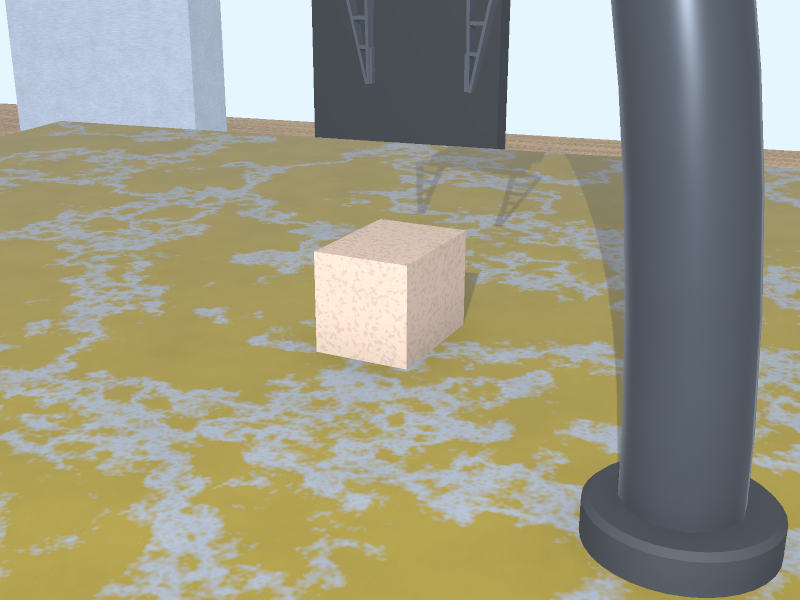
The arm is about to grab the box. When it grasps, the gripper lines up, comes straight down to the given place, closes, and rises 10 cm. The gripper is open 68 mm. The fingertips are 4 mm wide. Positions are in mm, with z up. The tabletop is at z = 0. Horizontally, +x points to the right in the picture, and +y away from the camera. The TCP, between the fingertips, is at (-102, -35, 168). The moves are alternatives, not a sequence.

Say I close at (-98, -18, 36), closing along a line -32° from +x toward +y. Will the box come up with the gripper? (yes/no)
no

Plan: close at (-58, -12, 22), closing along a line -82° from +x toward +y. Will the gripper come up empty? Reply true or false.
true
